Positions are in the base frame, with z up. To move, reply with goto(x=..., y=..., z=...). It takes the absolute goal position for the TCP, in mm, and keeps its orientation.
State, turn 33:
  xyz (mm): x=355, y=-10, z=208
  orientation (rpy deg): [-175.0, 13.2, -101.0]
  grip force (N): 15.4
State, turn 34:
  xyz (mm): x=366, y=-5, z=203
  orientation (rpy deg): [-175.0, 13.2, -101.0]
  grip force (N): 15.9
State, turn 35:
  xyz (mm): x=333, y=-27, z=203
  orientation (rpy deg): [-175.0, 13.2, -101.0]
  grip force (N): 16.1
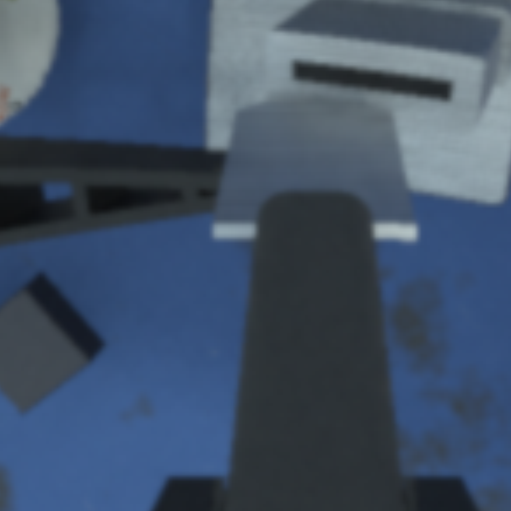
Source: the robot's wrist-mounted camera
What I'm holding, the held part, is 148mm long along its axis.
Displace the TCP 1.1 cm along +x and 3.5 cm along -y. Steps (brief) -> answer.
Now at x=333, y=-27, z=203
Move by x=11, y=-35, z=0
x: 333 + 11 = 344
y: -27 - 35 = -62
z: 203 + 0 = 203
=> goto(x=344, y=-62, z=203)
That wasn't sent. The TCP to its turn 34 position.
goto(x=366, y=-5, z=203)
